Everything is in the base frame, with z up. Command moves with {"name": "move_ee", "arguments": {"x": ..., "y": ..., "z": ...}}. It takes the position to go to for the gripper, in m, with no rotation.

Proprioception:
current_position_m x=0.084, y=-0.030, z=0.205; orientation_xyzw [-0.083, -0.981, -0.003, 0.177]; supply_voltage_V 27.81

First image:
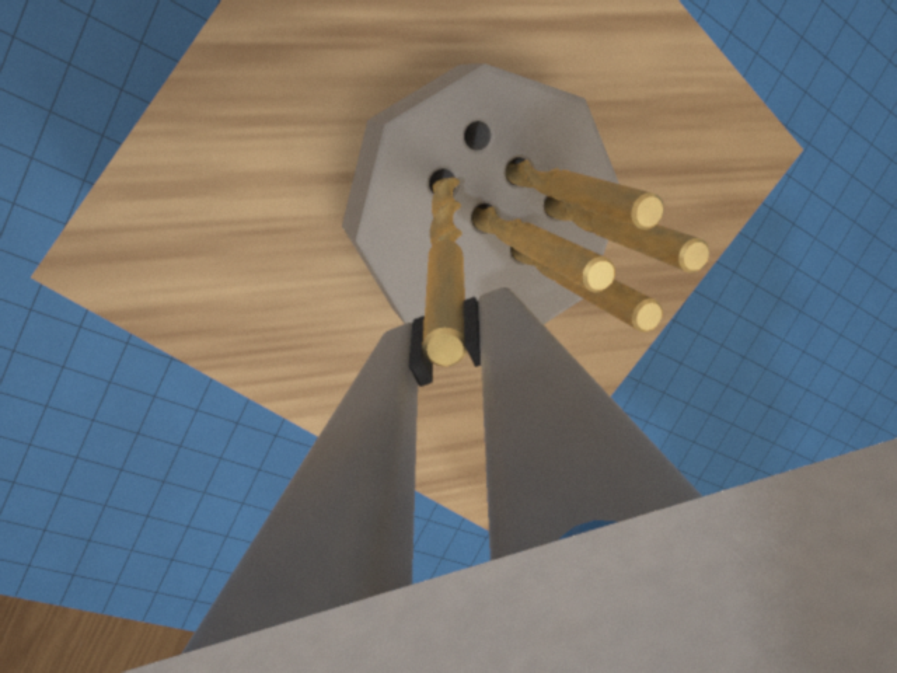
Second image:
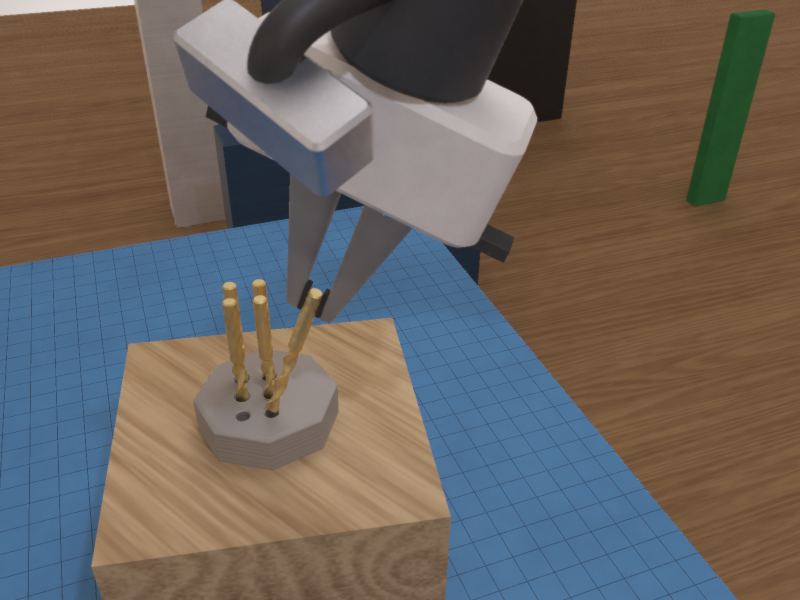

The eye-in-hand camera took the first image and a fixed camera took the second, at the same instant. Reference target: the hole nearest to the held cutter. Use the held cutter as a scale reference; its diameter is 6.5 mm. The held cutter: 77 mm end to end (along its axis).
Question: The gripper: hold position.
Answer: {"name": "move_ee", "arguments": {"x": 0.084, "y": -0.030, "z": 0.205}}
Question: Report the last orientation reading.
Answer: [-0.083, -0.981, -0.003, 0.177]
